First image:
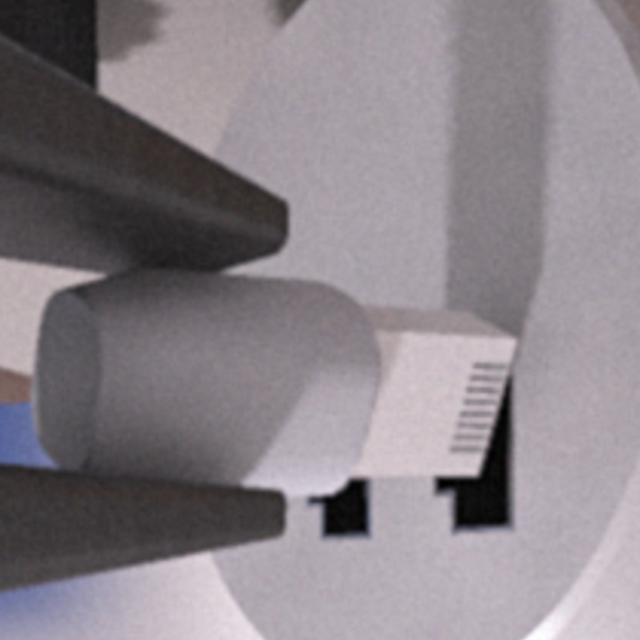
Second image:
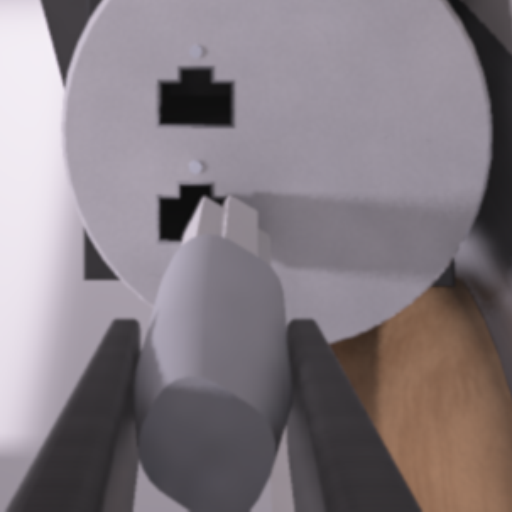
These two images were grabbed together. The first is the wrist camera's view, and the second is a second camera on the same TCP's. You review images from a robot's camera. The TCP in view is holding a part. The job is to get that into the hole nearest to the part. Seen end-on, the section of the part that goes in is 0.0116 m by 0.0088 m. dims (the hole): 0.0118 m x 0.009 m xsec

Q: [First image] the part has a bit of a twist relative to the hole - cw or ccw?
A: cw
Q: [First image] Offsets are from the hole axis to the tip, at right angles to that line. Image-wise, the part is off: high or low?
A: High
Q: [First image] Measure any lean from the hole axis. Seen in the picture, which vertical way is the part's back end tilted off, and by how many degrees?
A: Down, 3.0°
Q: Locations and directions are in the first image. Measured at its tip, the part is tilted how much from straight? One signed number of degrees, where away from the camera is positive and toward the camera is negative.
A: -2.8°
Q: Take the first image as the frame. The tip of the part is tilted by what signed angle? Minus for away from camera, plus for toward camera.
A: +2.8°
